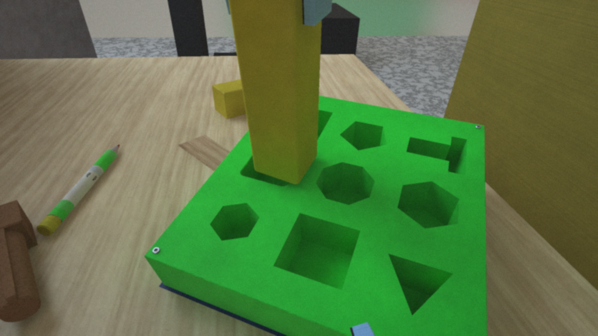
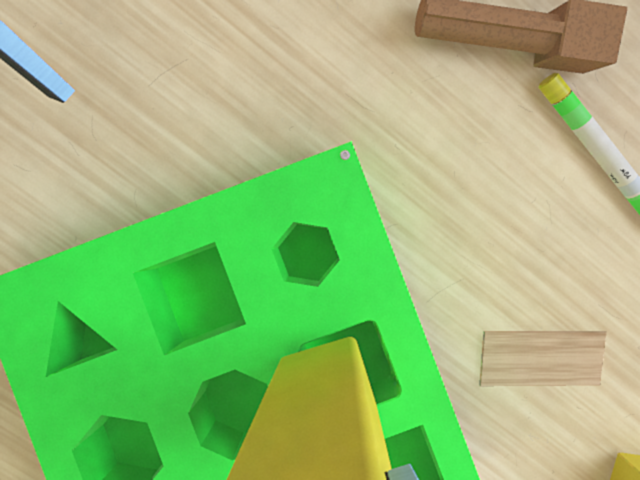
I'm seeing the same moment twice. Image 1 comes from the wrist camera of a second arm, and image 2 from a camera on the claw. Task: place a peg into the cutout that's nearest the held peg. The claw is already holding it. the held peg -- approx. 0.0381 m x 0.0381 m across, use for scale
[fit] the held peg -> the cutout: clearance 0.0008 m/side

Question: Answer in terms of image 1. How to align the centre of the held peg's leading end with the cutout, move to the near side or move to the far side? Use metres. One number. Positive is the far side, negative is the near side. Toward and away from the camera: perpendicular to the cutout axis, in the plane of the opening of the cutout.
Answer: 0.0046
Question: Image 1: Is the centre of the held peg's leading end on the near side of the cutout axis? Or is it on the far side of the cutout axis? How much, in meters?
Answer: Near side, 0.0046 m
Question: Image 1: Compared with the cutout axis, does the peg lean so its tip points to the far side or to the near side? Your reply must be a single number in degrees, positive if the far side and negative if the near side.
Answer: 1
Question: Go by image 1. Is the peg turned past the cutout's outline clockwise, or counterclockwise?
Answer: clockwise
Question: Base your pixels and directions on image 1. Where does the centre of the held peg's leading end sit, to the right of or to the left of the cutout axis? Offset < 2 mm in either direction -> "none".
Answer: Right
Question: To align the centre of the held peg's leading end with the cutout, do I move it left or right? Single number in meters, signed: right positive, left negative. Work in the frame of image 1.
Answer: -0.0110
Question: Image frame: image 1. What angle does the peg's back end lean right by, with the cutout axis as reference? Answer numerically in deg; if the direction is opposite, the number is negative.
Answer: 1
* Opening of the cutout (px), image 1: (272, 163)
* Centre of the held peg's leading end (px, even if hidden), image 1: (286, 162)
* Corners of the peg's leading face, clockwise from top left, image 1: (277, 142), (316, 154), (297, 184), (254, 170)
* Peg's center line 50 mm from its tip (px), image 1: (283, 109)
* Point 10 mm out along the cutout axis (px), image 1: (271, 154)
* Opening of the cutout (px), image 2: (350, 371)
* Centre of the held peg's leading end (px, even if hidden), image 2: (328, 384)
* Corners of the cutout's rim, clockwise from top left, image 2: (297, 347), (373, 318), (402, 395), (326, 423)
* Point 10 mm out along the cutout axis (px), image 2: (351, 377)
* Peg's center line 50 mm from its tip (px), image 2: (325, 427)
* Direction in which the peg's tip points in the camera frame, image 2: [0.04, -0.01, 1.00]
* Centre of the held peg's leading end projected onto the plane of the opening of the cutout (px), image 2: (328, 382)
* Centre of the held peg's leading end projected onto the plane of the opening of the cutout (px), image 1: (286, 166)
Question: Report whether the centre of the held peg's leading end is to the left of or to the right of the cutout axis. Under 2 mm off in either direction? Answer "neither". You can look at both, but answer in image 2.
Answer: Left
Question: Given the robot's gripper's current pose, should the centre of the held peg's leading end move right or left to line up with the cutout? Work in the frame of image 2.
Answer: Right
